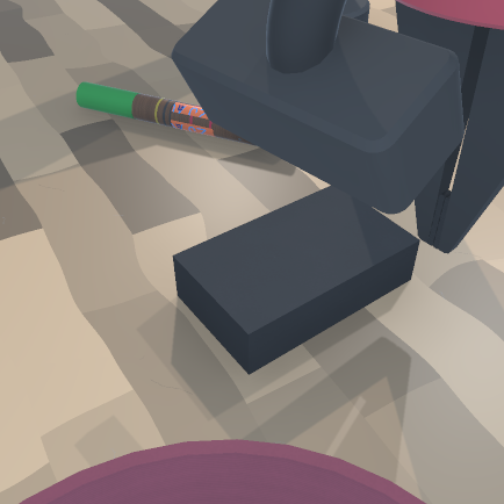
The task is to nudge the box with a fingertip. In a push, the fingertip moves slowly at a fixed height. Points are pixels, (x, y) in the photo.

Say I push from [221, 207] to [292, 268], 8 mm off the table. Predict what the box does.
It slides along with almost no turn.
